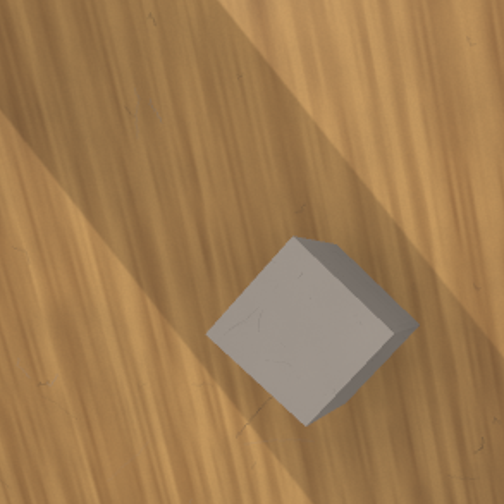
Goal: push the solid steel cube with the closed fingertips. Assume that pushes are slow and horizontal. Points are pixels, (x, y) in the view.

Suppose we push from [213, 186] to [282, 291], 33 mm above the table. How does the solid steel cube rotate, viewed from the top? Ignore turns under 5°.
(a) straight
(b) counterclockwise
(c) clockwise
a

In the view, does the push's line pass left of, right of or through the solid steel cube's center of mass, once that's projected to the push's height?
Through it

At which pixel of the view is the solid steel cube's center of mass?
[322, 329]

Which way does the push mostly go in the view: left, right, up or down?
down
